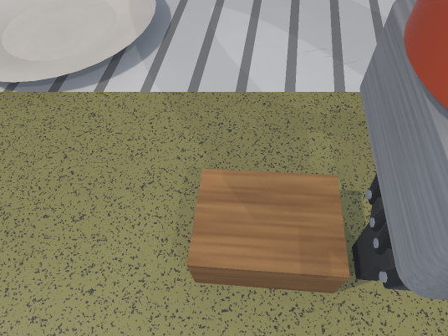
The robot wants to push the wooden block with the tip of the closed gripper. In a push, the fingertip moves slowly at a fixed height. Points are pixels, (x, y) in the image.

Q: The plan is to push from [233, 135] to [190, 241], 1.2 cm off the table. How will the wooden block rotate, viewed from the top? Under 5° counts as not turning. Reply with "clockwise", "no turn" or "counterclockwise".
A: counterclockwise
